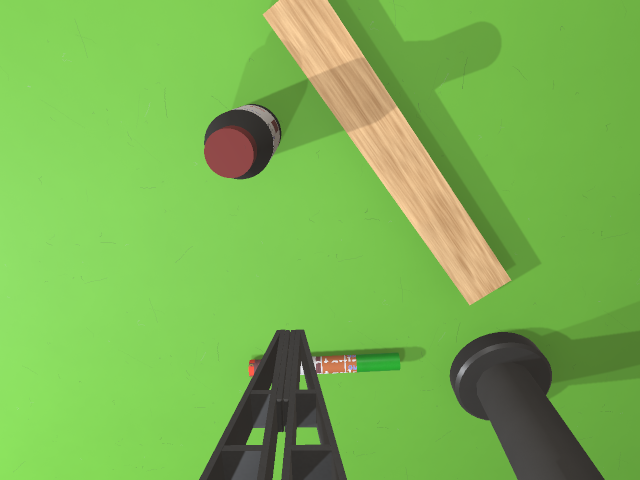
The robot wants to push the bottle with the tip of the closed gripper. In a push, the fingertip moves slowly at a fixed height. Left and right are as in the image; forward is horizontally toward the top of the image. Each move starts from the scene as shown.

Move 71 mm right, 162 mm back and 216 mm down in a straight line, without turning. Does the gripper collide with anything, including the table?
Yes.

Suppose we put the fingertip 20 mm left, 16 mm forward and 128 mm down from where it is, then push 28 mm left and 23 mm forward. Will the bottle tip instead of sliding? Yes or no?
Yes
